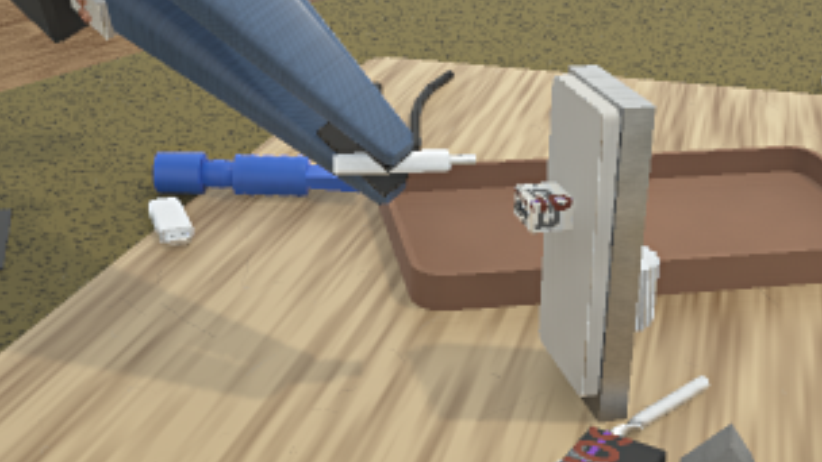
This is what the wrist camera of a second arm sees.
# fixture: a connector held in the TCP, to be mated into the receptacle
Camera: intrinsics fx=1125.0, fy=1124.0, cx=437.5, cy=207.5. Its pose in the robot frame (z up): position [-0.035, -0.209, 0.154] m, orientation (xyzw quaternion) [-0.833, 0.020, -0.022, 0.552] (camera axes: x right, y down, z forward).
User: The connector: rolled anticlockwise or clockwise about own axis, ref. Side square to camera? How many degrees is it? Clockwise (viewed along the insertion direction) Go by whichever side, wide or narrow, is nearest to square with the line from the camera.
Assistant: Unclear from this view: probably between 17° clockwise and 22° anticlockwise. I'd look again from closer, or from another side.

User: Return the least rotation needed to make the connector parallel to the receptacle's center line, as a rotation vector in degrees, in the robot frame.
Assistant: [0, 0, 6]

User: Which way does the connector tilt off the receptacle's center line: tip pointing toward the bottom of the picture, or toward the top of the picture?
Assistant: down

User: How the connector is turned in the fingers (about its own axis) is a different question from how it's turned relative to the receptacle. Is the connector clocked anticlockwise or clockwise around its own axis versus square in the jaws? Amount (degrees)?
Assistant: Can't tell exactly from this view: somewhere between 42° clockwise and 3° clockwise. A closer look or another angle would help.

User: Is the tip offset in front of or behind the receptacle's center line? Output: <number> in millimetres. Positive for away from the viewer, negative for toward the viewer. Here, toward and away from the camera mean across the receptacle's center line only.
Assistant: 5

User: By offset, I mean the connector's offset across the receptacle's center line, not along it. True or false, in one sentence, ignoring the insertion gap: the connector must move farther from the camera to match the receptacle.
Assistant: False, it must not move farther from the camera.

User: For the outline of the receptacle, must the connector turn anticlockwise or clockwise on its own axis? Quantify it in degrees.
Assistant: Unclear from this view: probably between 32° clockwise and 7° anticlockwise. A closer look or another angle would help.

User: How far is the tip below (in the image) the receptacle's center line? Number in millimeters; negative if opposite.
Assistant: -14

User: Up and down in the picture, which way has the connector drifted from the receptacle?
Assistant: Up

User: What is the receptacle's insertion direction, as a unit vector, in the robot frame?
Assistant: [0.98, 0.20, 0.00]

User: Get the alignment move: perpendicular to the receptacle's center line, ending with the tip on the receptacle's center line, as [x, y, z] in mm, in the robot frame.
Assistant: [1.9, -9.6, -10.7]

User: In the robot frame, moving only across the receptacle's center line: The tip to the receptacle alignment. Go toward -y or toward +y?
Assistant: -y

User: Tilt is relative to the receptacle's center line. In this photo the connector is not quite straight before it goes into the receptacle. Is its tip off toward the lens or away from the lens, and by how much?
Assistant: Toward the lens, 6°

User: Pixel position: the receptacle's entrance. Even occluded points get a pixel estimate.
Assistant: (522, 209)

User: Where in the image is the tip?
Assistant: (473, 159)

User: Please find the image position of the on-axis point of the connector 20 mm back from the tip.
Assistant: (395, 162)

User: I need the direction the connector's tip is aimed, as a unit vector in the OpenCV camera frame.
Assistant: [0.99, -0.04, 0.14]

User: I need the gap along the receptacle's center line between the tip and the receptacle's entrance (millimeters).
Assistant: 10

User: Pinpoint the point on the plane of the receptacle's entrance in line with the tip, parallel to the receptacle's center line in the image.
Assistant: (512, 156)

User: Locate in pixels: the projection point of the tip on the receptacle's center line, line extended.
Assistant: (483, 212)
